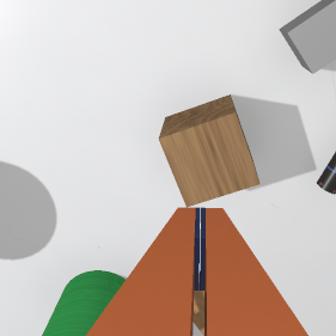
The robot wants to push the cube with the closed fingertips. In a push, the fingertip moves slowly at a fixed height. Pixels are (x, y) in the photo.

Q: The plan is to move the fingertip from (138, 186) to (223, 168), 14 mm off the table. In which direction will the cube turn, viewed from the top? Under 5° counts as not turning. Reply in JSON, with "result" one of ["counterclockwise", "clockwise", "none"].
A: {"result": "counterclockwise"}
